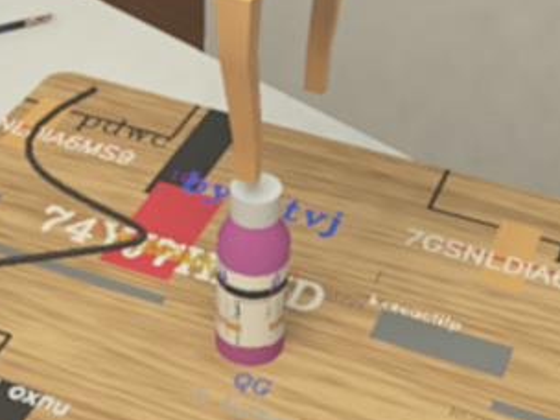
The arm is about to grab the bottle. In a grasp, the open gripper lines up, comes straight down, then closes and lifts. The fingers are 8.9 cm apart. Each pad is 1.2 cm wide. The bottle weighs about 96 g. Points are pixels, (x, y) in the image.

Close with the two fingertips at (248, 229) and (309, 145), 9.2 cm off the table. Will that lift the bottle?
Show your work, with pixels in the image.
Way in: a finger hits the bottle at (260, 196).
Answer: No.
